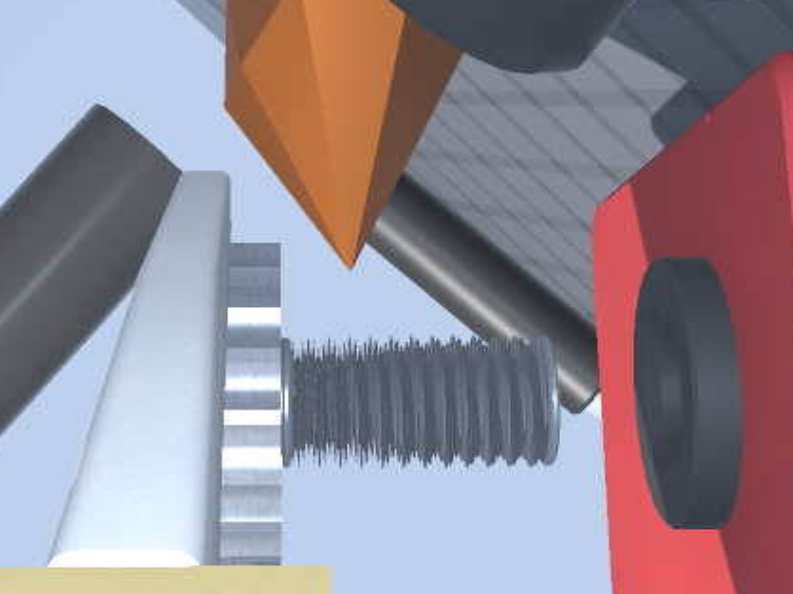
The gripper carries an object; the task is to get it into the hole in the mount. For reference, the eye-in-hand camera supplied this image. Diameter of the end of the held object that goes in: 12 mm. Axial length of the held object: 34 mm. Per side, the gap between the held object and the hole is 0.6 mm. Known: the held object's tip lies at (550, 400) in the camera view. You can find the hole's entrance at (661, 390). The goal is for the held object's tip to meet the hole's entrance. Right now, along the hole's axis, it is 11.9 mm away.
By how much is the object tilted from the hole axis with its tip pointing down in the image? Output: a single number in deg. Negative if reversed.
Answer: 0.0
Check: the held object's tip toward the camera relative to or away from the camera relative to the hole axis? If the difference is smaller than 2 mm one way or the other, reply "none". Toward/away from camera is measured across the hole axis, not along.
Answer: Toward
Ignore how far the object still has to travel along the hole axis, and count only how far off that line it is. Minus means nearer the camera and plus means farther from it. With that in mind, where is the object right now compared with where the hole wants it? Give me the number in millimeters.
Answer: -7 mm
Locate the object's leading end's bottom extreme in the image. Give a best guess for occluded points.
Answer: (552, 465)
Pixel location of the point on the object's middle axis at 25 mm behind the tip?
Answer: (276, 401)
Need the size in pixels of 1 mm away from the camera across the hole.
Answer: 2.4
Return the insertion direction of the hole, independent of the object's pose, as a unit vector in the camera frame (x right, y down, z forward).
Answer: [1.00, 0.00, 0.01]
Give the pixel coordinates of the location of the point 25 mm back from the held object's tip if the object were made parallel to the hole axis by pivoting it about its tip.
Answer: (276, 401)
